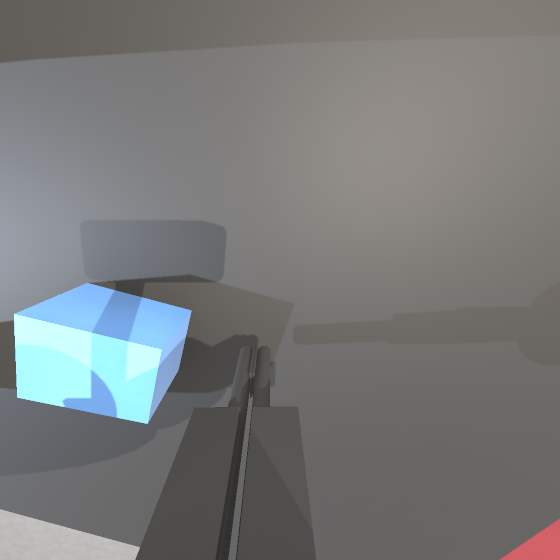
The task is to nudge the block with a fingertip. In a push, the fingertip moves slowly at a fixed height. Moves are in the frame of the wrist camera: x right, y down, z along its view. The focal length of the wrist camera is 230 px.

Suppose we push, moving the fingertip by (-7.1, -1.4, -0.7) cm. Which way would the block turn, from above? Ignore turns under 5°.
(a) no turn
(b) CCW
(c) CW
b

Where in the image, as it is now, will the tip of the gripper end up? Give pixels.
(125, 334)

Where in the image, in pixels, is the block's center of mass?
(115, 348)

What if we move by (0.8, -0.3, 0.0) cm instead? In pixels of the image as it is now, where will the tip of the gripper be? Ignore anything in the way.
(269, 350)

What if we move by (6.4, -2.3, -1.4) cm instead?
(374, 321)

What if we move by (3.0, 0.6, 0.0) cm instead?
(306, 367)

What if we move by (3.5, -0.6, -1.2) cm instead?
(319, 352)

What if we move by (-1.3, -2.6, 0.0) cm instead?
(232, 312)

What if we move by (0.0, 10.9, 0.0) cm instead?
(255, 543)
